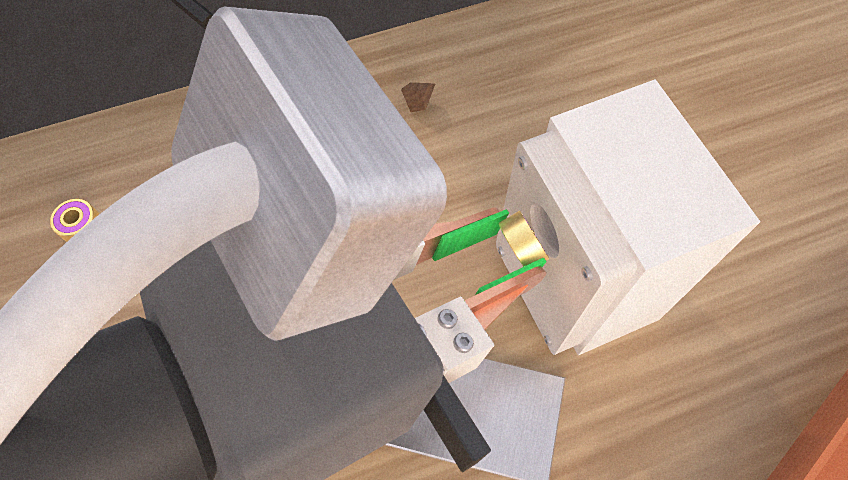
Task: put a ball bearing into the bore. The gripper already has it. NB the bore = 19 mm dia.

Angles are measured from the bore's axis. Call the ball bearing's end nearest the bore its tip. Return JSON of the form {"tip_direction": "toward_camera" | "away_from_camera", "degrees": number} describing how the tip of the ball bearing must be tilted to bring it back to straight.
{"tip_direction": "away_from_camera", "degrees": 19.7}
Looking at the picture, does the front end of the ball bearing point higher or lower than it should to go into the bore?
higher
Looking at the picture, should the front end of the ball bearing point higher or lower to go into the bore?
lower
